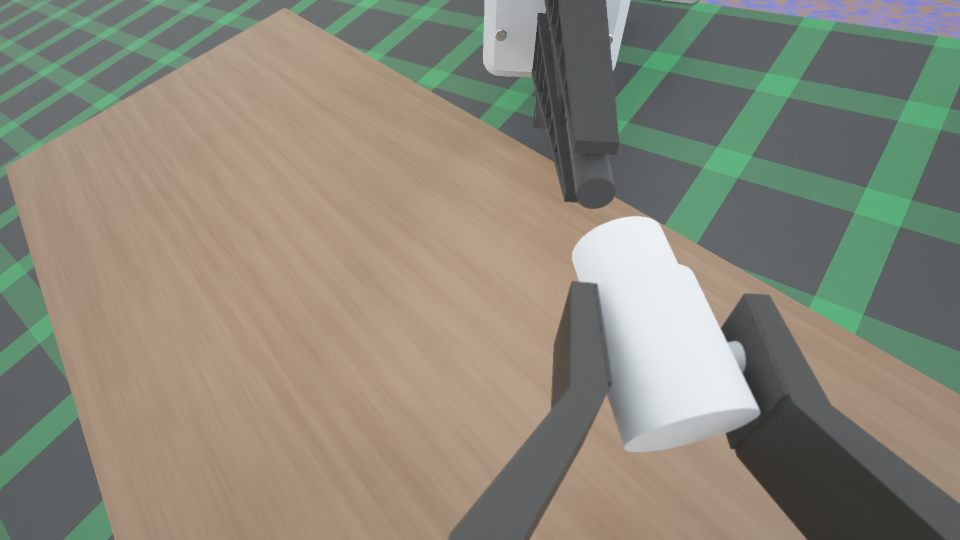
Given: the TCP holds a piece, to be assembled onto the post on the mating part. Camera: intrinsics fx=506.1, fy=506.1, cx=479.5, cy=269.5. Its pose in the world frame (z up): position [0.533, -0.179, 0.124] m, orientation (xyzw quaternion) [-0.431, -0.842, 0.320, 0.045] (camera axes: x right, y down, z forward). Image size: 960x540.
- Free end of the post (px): (595, 194)
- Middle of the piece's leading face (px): (615, 244)
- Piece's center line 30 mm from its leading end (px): (668, 377)
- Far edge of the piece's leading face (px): (617, 266)
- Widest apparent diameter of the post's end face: 40 px
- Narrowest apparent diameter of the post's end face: 30 px
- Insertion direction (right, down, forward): [0.04, -0.73, 0.68]
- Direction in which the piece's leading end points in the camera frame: [-0.18, -0.83, 0.53]
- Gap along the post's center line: 14.3 mm
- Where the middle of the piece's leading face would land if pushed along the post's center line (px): (607, 201)
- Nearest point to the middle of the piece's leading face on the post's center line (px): (603, 236)
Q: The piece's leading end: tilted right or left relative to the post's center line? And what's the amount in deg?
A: Left, 9°
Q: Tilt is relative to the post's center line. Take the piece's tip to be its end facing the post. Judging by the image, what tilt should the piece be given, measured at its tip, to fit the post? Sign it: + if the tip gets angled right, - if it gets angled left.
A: 9°
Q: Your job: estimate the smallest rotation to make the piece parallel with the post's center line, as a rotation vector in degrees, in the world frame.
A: [9, -9, -10]
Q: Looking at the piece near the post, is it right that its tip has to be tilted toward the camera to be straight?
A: No
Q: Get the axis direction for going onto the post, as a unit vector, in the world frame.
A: [-0.78, -0.62, -0.12]
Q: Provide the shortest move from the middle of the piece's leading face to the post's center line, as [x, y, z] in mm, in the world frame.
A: [1.3, -2.2, 2.7]
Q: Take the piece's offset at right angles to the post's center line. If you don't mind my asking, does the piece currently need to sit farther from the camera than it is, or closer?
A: closer
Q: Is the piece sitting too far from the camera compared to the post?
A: Yes
